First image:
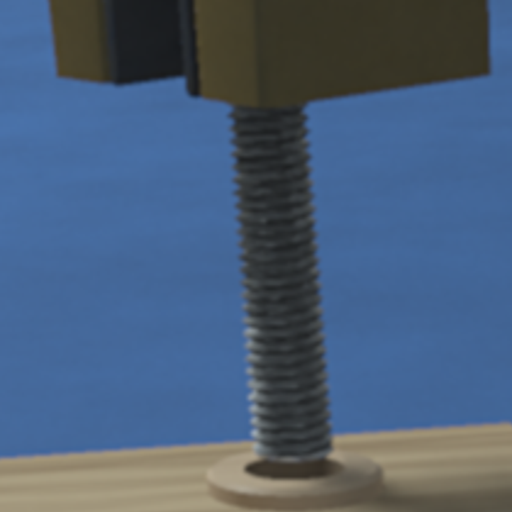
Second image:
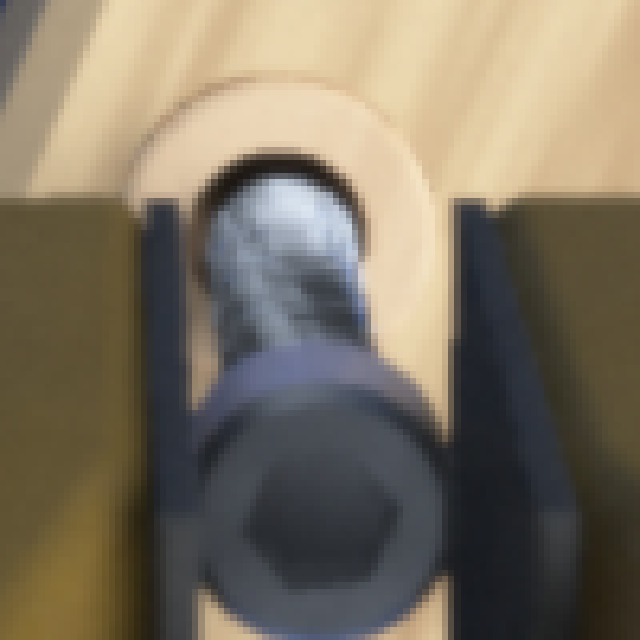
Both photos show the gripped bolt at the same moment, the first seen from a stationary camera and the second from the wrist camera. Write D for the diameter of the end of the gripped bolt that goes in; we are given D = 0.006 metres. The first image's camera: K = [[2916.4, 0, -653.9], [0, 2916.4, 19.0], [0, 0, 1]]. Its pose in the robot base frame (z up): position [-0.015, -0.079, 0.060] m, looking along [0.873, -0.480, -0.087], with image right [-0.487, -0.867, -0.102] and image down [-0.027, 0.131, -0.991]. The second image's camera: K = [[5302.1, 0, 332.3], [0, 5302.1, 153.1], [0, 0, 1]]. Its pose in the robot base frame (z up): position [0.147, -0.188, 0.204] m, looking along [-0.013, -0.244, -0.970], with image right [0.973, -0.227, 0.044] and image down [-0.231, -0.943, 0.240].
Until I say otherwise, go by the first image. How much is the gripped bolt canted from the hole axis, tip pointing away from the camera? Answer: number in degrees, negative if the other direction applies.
-0.2

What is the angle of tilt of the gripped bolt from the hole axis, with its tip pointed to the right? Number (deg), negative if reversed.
0.1
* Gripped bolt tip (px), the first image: (293, 452)
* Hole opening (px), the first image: (293, 467)
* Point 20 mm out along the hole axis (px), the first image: (274, 205)
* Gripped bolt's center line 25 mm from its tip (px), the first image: (268, 124)
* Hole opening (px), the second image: (277, 237)
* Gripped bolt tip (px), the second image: (280, 249)
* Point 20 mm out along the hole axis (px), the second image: (296, 380)
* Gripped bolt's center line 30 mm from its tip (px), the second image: (314, 477)
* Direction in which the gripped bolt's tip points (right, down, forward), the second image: [-0.05, -0.24, 0.97]
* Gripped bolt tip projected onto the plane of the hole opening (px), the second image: (279, 241)
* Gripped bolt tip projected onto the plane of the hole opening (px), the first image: (294, 467)
